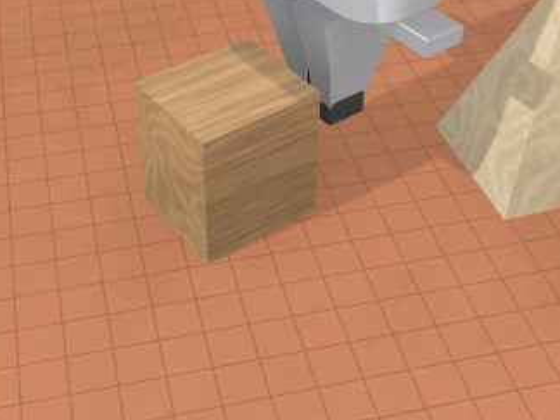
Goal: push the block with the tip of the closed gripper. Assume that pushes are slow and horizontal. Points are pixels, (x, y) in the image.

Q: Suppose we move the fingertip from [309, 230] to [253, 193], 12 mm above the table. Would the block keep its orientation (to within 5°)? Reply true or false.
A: true
